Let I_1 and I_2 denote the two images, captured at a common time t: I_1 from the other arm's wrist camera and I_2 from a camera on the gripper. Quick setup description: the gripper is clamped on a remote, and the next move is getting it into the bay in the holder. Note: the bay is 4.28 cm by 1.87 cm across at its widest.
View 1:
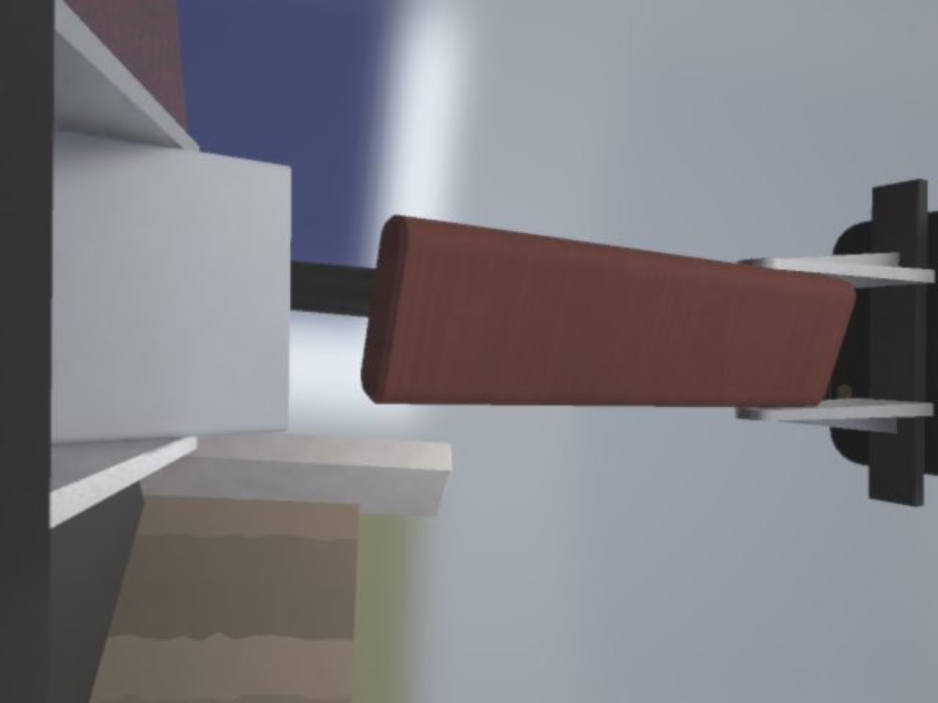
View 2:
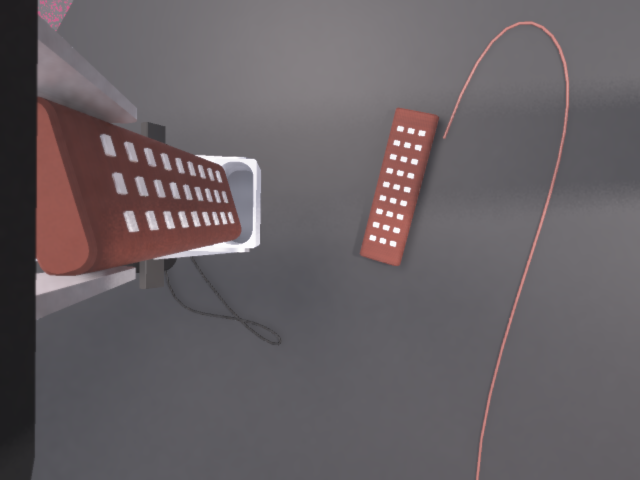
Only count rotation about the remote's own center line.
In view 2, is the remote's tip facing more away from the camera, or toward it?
Away

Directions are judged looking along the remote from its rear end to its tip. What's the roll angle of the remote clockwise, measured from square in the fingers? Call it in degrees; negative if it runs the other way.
-17
